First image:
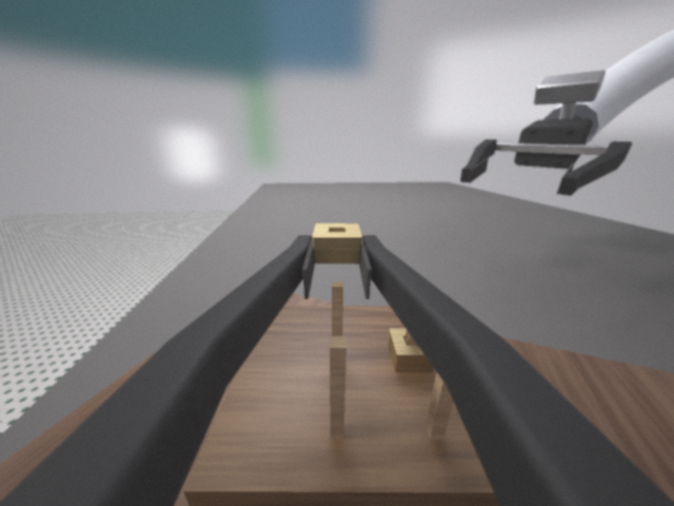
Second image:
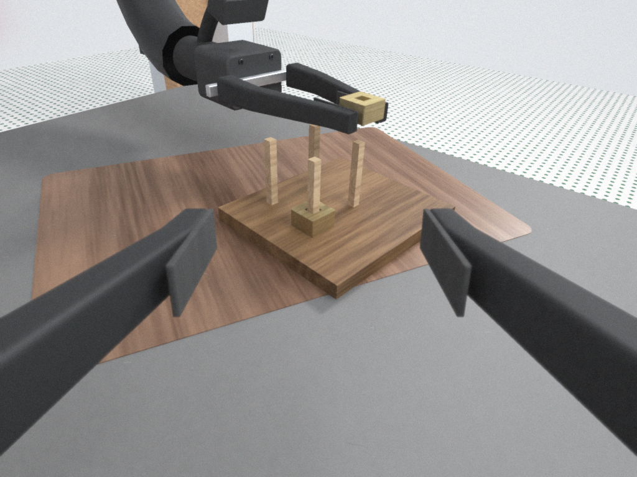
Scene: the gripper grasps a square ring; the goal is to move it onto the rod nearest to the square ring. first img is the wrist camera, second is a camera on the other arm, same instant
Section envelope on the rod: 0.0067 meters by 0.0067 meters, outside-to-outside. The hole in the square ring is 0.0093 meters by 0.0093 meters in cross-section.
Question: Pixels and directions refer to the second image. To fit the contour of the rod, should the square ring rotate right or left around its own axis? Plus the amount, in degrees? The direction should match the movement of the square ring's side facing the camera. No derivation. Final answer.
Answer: 0°
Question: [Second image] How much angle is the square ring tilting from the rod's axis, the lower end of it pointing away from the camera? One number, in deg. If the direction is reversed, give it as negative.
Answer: 0
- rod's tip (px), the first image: (337, 284)
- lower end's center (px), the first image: (336, 255)
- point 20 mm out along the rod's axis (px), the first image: (338, 252)
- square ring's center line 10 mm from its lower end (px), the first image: (337, 238)
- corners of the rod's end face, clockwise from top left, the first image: (332, 281), (343, 281), (343, 286), (331, 286)
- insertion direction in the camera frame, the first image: [-0.01, 0.93, 0.38]
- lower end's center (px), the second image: (360, 117)
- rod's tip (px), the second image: (358, 141)
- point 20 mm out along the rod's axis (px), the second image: (361, 116)
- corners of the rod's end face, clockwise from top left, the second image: (352, 141), (358, 139), (365, 142), (359, 144)
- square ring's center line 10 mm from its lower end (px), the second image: (362, 104)
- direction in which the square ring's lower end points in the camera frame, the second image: [-0.03, 0.82, 0.58]
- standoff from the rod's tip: 18.5 mm
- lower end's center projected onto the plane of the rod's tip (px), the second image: (358, 141)
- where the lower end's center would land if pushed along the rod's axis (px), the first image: (336, 284)
